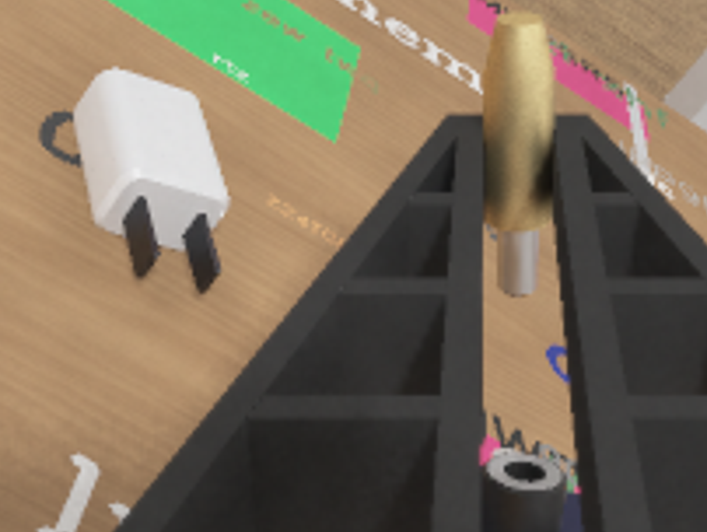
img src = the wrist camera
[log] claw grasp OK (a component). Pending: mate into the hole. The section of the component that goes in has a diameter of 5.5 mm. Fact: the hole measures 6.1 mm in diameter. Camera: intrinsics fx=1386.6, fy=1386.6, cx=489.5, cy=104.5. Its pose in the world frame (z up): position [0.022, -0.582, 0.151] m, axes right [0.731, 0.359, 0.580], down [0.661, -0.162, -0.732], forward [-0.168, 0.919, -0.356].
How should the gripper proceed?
Tilt the component's tail end 6° right and 9° away from the camera, pivoting on its tip. Shift the component 4.2 mm right. Then push it straight in.
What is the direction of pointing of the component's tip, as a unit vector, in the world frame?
[0.56, 0.17, -0.81]
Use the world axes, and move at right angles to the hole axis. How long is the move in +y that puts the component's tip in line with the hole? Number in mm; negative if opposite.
0.9
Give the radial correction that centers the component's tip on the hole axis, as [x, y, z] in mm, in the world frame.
[3.5, 0.9, 2.1]
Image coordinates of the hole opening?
x=525, y=471
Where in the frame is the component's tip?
x=517, y=290
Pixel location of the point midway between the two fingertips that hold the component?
x=517, y=152
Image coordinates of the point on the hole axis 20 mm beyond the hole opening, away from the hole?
x=542, y=338
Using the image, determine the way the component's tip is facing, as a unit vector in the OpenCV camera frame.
[0.00, 0.94, 0.35]
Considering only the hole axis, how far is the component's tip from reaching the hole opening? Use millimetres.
26.2 mm
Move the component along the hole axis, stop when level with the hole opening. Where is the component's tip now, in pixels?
x=495, y=466
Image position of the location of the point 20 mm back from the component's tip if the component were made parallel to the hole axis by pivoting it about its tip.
x=535, y=149
